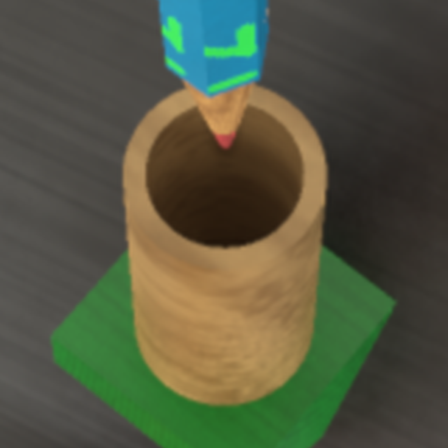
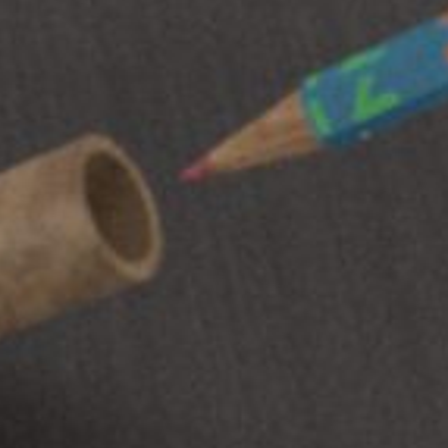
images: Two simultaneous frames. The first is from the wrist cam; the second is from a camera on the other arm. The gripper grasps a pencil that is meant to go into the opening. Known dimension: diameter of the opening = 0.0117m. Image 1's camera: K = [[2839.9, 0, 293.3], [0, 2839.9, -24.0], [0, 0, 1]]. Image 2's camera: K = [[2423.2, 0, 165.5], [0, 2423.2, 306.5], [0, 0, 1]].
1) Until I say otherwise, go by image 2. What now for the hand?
It's lined up and straight, so push it straight in.
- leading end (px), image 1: (225, 143)
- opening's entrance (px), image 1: (224, 173)
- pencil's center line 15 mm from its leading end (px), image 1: (218, 50)
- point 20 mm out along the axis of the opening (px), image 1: (225, 59)
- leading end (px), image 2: (182, 178)
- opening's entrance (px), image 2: (117, 207)
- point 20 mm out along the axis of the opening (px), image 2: (293, 134)
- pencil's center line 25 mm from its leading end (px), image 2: (411, 73)
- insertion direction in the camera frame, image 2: [-0.83, 0.32, 0.46]
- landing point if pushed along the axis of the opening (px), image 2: (112, 207)
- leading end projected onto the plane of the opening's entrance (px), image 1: (225, 186)
